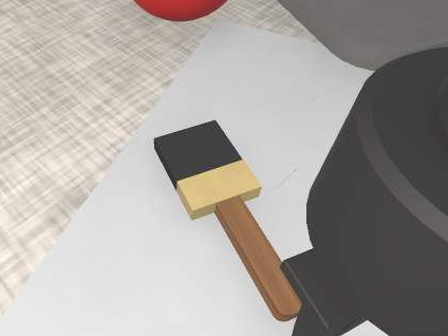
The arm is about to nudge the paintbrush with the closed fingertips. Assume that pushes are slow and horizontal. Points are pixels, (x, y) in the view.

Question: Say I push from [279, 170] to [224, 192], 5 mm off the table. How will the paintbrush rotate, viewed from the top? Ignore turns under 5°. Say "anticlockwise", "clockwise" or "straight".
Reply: straight
